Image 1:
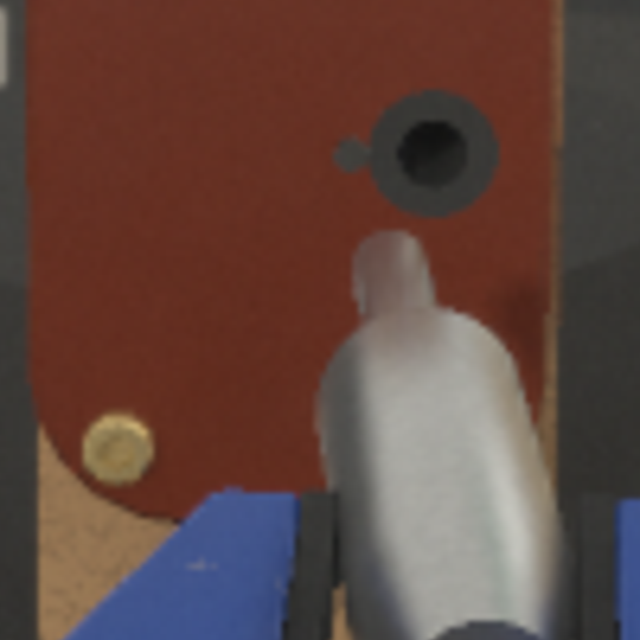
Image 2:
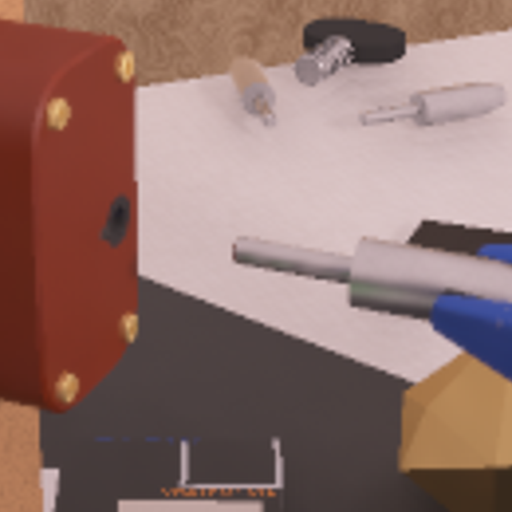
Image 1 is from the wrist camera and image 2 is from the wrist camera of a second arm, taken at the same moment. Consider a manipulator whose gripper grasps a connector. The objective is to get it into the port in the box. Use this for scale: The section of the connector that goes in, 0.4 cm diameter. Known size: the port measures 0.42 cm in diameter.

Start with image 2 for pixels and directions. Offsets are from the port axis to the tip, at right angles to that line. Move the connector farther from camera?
Yes
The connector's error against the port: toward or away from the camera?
Toward
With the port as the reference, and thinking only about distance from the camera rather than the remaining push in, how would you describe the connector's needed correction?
Further from the camera
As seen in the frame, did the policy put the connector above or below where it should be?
Below
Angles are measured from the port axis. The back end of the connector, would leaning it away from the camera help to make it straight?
No
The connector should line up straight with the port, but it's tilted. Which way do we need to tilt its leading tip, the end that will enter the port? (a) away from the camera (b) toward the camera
a
